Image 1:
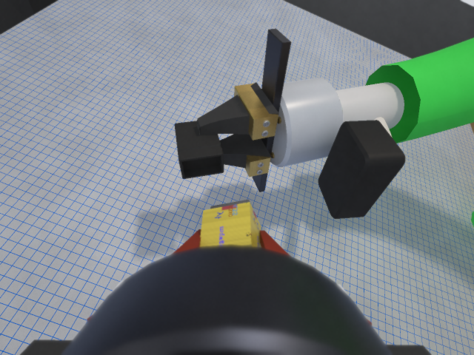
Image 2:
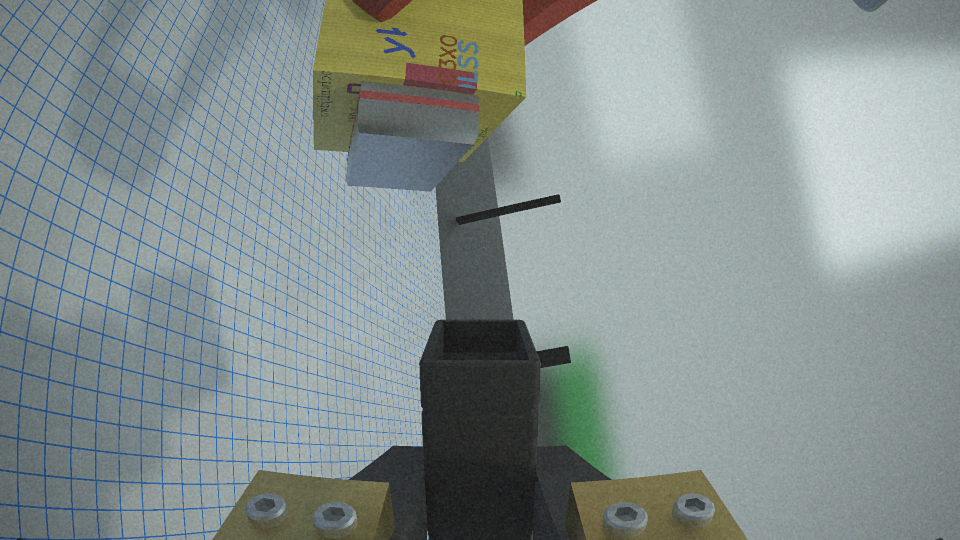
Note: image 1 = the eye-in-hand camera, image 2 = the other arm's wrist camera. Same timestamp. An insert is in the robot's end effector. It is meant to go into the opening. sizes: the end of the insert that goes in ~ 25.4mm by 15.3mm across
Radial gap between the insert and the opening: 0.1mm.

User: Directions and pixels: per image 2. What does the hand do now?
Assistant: Swing the insert's tail end 13 degrees nearer to the camera, pivoting on its leading end. Turn it 19 degrees clockwise, as seen from its tail end. Move the insert 12.6 mm to the right and 13.7 mm further from the camera. Then push it straight in.

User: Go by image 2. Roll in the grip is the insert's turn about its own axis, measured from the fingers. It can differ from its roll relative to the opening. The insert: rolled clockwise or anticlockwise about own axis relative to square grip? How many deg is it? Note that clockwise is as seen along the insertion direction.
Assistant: anticlockwise, 19 degrees
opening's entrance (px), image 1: [202, 167]
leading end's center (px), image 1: [233, 209]
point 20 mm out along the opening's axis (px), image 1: [207, 190]
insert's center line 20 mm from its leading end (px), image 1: [232, 237]
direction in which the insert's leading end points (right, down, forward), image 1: [0.01, -0.76, 0.65]
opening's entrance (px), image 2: [479, 337]
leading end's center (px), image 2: [401, 167]
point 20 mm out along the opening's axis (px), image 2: [479, 228]
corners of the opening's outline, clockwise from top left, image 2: [443, 321], [516, 321], [529, 359], [430, 359]
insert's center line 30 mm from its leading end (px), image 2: [412, 4]
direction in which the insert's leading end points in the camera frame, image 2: [-0.01, 0.99, -0.10]
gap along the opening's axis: 29.7 mm
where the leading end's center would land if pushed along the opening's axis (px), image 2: [405, 363]
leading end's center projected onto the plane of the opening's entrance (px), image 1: [224, 175]
